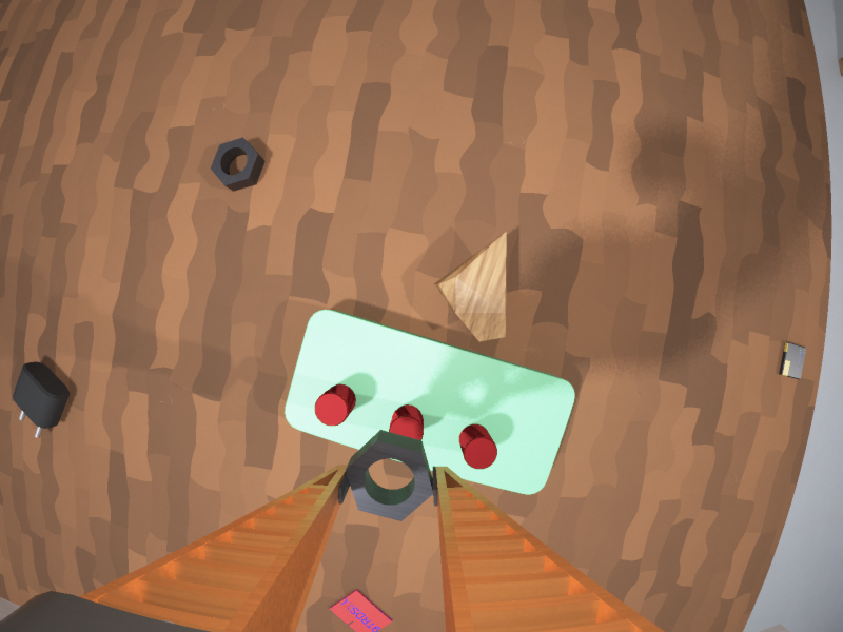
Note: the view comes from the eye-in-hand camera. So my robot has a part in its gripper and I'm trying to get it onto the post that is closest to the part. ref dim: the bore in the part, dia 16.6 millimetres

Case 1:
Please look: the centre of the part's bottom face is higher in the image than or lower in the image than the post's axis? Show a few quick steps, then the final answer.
Leading end at [391, 468], post at [405, 432]
Gap along the axis ≈ 45.1 mm
Pushed straight on, it lands at [398, 436]
Its miss has a component of 3.6 px down in the image
Scale that way ≈ 2.17 px/mm
Offset = 3.6 / 2.17 = 1.7 mm
Answer: Lower
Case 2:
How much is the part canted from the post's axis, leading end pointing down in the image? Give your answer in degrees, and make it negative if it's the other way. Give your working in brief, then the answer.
Leading end at [391, 468]
10 mm back along its center line: [390, 478]
If it were straight, that would be at [390, 477]
The difference has a component of 1.0 px down in the image
At about 2.8 px/mm, that's 1.0 / 2.8 = 0.4 mm
Its back end leans asin(0.4 / 10) = 2° that way, so its leading end points up in the image
Answer: -2
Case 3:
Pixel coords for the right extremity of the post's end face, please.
[422, 432]
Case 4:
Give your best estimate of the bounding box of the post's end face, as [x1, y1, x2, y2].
[389, 417, 422, 448]
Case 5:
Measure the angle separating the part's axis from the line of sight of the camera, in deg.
21 degrees
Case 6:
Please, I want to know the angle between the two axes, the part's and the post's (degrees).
2 degrees
